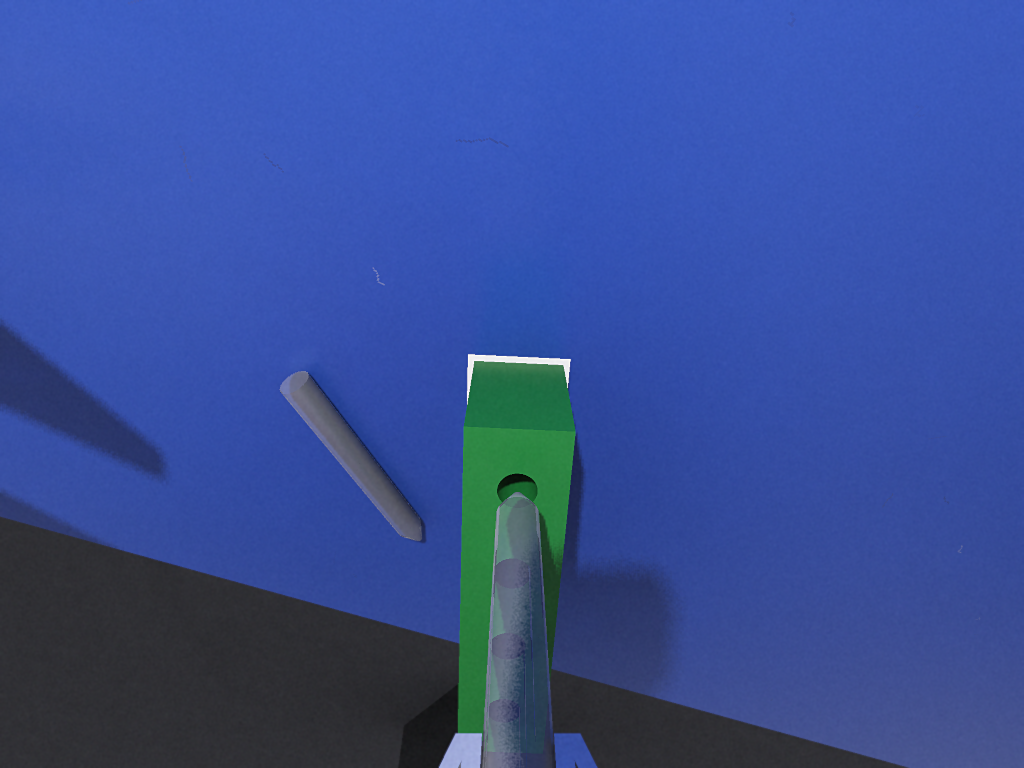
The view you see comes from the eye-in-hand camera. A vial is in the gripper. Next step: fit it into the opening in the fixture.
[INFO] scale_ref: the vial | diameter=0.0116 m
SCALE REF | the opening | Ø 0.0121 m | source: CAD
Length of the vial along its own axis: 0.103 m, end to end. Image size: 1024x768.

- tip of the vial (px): [517, 496]
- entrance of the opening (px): [517, 490]
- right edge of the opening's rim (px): [537, 490]
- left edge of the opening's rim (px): [497, 491]
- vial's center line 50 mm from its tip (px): [517, 616]
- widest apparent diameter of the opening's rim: 41 px
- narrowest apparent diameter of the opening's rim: 34 px
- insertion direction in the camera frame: [0.01, -0.41, 0.91]
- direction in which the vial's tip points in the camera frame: [0.01, -0.33, 0.94]
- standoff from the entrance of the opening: 7.5 mm
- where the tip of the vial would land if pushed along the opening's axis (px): [517, 481]

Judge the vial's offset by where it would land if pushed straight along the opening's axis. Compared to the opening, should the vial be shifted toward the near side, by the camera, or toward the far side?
Toward the far side, 3.2 mm.

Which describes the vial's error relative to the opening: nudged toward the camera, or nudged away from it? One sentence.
It's nudged toward the camera.

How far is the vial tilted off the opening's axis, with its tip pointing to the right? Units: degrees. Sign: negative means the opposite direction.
0

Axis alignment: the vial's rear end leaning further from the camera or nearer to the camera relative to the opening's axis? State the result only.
nearer
